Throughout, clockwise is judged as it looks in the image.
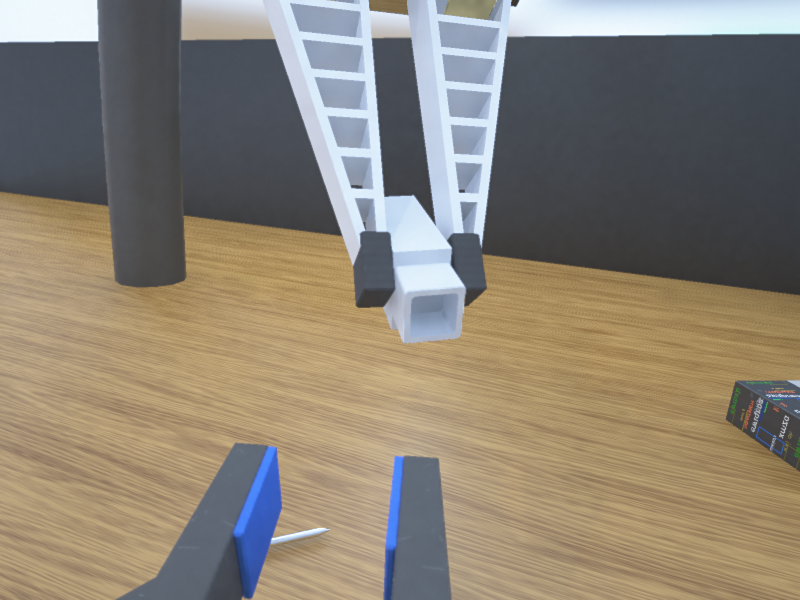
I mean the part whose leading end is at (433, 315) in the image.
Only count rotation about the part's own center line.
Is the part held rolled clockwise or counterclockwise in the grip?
counterclockwise
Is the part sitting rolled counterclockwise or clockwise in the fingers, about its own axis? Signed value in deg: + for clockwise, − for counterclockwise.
-5
